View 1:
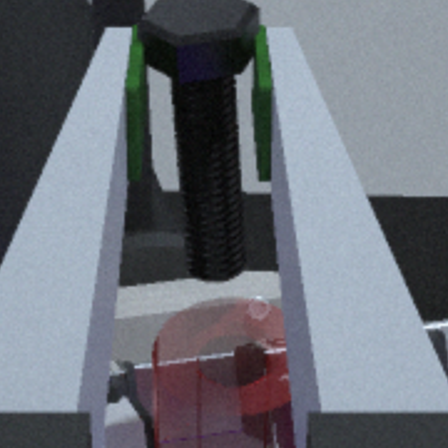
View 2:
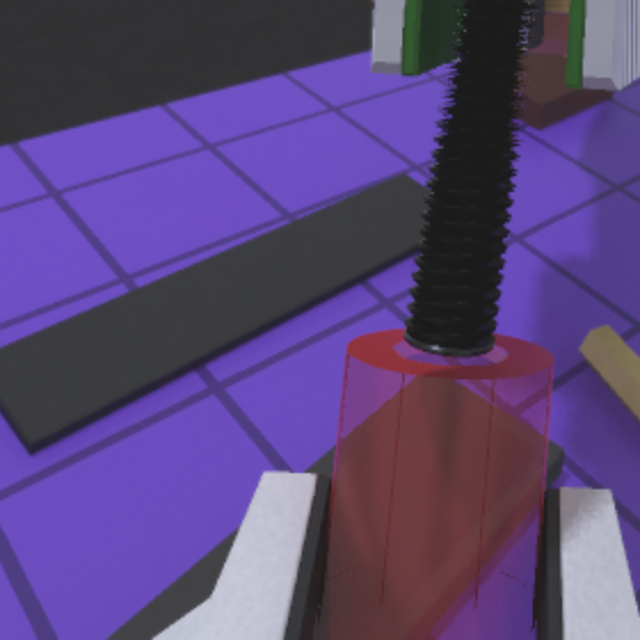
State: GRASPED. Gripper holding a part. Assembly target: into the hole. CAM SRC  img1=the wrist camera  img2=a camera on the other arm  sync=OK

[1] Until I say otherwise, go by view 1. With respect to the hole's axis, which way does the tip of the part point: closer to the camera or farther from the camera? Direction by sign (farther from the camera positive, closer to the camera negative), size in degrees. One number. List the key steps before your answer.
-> If it were straight, the part would be seen about 49° from end-on
It's seen about 52° from end-on
Its rear end leans 52 - 49 = 3° farther from the camera, so its tip points closer to the camera
Final answer: -3

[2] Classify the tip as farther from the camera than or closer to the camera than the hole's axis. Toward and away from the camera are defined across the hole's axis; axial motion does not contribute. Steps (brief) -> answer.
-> View 1: tip at (216, 265), hole at (233, 353)
View 2: tip at (448, 343), hole at (451, 350)
Let g be the gap along the axis, d the offset away from view 1's camera, and s the offset to the right in view 1
s ≈ -2.9 mm
In view 1 it looks 13.8 mm out along the axis: 0.71 g + 0.71 d + 0.01 s = 13.8
In view 2 it looks 0.7 mm out along the axis: 0.98 g - 0.22 d + 0.05 s = 0.7
Solving: g = 4.3 mm, d = 15.2 mm
Final answer: farther
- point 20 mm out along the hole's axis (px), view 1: (235, 252)
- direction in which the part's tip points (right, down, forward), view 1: [0.06, 0.86, 0.50]
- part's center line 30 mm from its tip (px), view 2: (488, 58)
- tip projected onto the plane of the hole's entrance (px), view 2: (444, 386)
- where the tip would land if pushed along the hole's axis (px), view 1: (216, 285)

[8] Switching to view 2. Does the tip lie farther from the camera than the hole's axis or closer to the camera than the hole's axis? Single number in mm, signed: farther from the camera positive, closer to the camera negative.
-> -15.5

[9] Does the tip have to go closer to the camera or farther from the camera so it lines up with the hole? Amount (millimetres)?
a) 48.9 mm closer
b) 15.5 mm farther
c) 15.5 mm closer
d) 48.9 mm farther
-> b

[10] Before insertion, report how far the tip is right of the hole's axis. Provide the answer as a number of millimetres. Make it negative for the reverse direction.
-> -0.4

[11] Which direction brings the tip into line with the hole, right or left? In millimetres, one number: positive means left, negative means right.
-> -0.4
